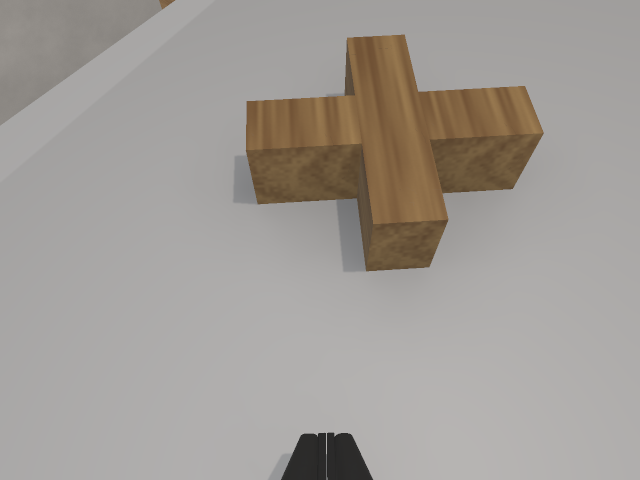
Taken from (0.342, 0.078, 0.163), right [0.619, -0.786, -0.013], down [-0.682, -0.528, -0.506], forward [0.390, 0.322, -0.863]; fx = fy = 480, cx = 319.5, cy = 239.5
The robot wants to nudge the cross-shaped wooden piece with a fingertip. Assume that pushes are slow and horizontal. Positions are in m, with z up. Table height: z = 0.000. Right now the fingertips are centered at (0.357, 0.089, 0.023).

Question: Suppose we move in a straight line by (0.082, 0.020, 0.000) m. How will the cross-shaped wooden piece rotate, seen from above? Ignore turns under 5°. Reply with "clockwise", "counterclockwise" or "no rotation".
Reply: counterclockwise

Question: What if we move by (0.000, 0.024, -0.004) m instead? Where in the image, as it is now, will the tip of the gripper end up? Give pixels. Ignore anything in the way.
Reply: (261, 389)

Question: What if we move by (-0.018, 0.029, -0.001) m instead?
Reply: (205, 427)

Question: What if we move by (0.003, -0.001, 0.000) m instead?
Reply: (334, 436)

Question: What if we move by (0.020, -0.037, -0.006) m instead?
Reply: (477, 474)
